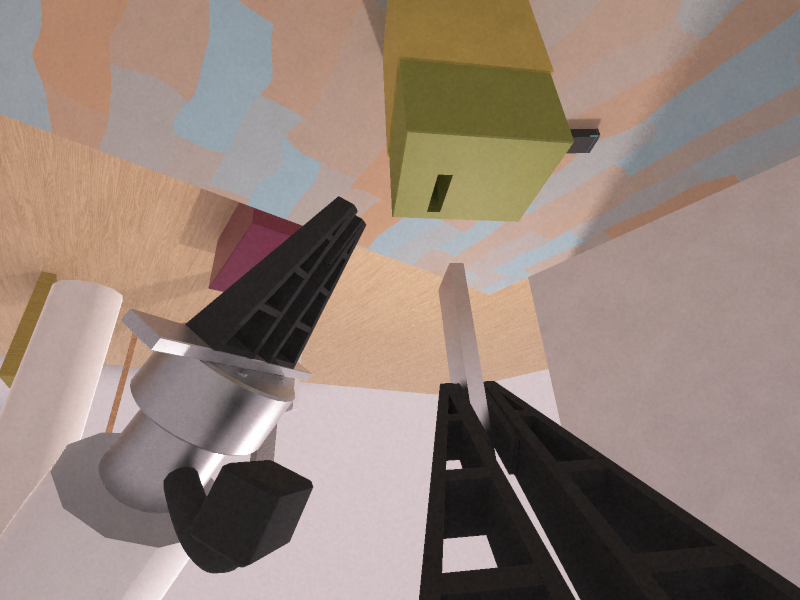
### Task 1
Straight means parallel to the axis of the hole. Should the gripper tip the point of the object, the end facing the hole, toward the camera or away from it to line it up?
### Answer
Away from it

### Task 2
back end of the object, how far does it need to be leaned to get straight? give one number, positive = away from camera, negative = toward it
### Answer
-2°

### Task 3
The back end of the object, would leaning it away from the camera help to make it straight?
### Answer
No

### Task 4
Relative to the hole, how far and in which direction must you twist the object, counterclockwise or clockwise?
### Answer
Twist it 3° clockwise.

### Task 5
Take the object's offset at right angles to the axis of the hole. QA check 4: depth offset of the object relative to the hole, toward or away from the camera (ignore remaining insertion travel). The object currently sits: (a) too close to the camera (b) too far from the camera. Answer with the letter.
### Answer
a

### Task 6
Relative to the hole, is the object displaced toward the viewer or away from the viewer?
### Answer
Toward the viewer

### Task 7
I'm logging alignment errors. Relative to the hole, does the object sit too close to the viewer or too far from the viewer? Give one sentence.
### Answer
It sits too close to the viewer.
